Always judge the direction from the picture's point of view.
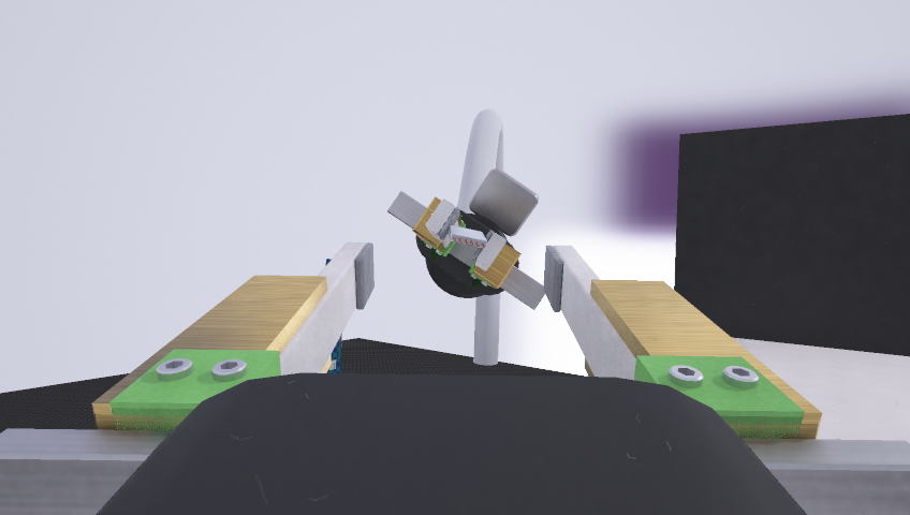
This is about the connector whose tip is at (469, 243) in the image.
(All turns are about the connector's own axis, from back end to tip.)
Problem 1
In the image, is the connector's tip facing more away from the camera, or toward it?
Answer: toward
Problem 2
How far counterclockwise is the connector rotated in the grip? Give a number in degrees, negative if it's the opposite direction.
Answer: 20
